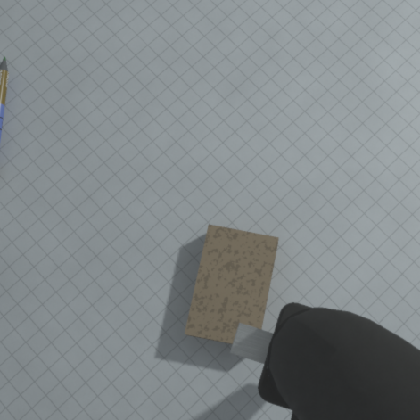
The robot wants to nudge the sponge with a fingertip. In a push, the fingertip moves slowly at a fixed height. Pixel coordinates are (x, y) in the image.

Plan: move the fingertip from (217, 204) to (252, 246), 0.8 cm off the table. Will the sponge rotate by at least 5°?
Yes
